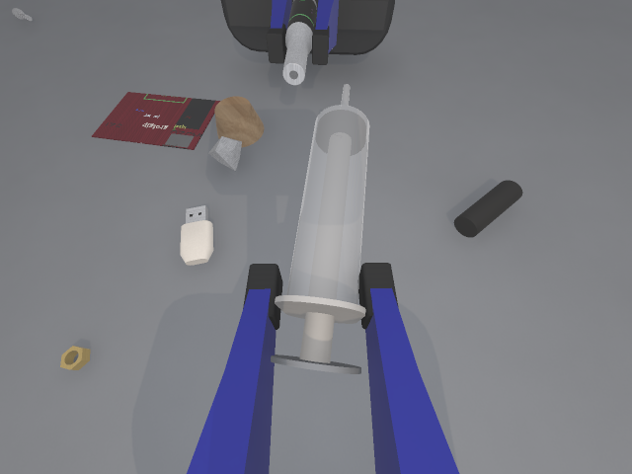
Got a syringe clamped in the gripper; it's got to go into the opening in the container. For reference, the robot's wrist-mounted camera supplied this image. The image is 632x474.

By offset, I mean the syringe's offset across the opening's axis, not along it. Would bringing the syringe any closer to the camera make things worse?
Yes
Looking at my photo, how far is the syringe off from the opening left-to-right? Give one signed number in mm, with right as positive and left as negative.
+25.9 mm
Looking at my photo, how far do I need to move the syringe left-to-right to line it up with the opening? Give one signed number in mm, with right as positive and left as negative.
-25.9 mm
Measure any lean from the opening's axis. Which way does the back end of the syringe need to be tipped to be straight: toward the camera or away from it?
The back end needs to be tipped toward the camera.
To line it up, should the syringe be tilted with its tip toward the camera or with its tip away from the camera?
Tilt it 7° with its tip away from the camera.
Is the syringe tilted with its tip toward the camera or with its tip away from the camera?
It's tilted 7° with its tip toward the camera.
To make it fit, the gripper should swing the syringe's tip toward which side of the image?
Left
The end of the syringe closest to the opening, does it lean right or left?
It leans right.
